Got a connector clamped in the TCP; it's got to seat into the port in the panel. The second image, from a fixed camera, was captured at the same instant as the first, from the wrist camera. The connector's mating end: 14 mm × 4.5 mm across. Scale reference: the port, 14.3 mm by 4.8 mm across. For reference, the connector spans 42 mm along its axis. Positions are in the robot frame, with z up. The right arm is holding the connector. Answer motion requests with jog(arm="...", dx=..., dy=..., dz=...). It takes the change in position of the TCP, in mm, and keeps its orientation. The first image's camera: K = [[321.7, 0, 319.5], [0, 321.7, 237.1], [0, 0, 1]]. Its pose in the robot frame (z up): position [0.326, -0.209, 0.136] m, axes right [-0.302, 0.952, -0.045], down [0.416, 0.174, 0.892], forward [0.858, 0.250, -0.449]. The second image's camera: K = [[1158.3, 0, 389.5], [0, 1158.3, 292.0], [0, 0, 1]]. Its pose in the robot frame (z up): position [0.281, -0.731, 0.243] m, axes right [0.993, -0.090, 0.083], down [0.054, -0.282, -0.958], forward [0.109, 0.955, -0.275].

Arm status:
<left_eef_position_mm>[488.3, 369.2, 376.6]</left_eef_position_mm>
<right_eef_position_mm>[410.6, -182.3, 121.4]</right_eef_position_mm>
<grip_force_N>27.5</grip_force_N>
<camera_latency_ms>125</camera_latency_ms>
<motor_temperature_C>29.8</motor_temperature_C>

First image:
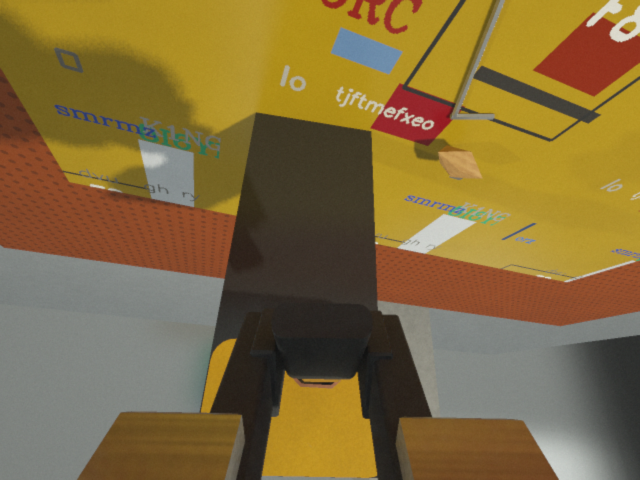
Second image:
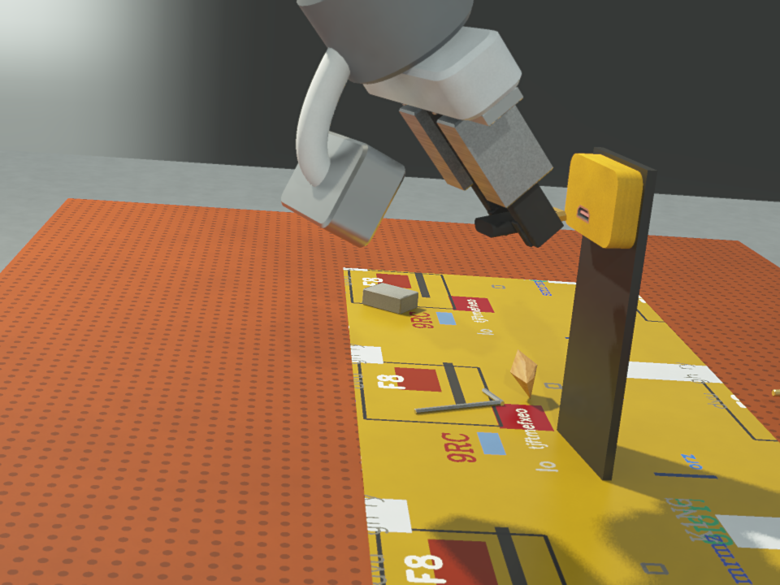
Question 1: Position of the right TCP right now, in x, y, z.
[410.6, -182.3, 121.4]
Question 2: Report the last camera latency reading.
125 ms
